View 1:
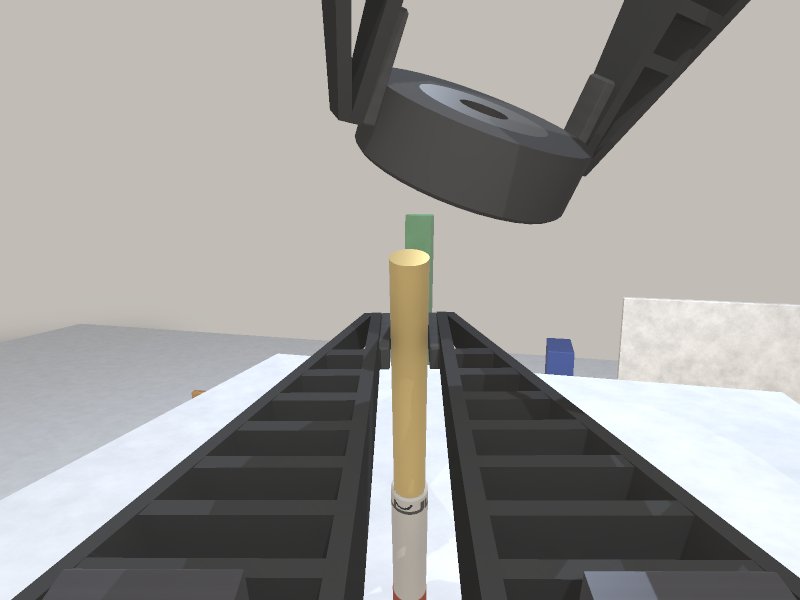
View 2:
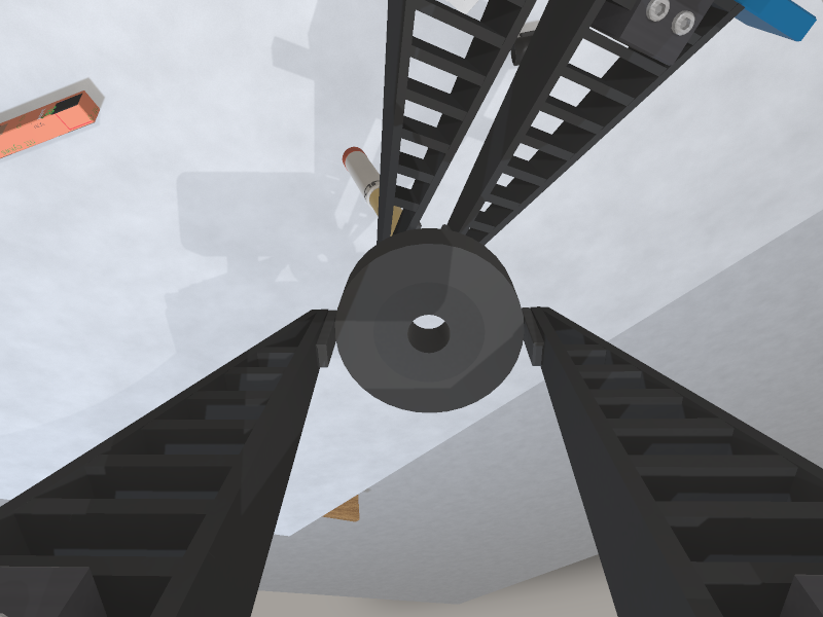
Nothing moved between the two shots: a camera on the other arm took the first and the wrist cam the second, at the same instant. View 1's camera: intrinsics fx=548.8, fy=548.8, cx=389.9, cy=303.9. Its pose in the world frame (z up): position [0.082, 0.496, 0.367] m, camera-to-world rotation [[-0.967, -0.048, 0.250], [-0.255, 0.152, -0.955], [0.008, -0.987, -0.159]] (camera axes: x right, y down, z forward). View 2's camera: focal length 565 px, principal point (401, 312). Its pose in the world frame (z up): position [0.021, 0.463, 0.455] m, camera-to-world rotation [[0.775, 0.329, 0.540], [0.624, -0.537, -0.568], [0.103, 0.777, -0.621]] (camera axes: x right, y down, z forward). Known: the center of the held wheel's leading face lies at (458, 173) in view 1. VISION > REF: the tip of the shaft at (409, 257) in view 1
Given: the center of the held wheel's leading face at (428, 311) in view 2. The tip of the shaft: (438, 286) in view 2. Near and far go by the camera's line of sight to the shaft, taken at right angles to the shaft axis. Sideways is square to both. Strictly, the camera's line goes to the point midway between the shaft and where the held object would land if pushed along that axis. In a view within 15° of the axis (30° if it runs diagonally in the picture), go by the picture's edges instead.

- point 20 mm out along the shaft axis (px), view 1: (409, 157)
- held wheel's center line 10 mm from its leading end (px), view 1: (479, 119)
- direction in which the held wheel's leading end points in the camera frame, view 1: [-0.31, 0.81, 0.49]
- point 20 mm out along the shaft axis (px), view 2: (464, 326)
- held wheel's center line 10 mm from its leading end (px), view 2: (428, 330)
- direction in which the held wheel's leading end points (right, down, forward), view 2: [0.04, -0.42, 0.91]
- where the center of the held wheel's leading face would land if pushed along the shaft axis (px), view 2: (408, 276)
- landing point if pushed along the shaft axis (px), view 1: (454, 258)

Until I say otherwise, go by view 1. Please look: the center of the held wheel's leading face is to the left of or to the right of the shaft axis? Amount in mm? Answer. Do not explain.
right, 9.1 mm

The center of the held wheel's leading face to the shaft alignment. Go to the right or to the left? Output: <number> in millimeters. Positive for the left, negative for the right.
9.1

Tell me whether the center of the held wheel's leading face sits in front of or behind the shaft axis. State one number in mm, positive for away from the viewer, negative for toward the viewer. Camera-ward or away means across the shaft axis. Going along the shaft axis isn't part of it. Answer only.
-0.2

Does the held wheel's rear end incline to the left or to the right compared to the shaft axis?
right

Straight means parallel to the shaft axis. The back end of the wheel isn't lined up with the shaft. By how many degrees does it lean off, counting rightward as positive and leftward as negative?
+19°
